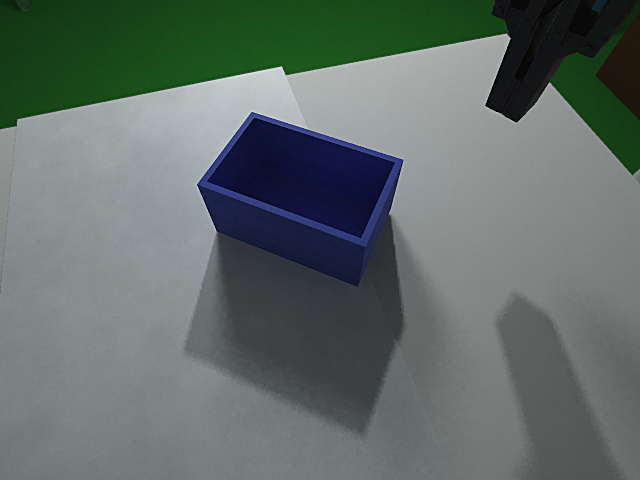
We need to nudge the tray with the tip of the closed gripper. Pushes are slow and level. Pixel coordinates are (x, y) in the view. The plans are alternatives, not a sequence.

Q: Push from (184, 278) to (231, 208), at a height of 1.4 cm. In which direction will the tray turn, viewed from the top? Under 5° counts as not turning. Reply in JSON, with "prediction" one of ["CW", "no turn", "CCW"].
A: {"prediction": "CW"}

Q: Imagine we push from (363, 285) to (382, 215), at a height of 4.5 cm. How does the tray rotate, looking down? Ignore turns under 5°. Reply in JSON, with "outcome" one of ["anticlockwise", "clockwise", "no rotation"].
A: {"outcome": "anticlockwise"}

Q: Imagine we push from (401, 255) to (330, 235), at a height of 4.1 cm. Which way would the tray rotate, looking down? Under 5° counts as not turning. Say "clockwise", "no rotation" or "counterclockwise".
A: clockwise

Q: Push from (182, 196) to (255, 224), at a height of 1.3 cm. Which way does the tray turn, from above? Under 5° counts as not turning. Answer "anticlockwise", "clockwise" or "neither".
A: anticlockwise

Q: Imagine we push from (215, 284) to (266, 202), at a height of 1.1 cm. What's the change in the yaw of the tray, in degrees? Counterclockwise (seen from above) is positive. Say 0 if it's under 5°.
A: -31

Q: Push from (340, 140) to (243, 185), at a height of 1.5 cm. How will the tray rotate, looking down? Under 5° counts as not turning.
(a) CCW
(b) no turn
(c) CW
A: a

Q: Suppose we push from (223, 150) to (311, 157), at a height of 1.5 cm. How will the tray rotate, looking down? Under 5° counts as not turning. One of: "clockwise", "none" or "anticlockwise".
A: clockwise

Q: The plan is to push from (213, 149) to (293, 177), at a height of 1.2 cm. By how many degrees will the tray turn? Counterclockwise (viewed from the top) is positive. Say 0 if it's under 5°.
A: -24

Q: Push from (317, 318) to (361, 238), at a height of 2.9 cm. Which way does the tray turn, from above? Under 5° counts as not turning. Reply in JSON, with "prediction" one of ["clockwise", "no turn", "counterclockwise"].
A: {"prediction": "counterclockwise"}
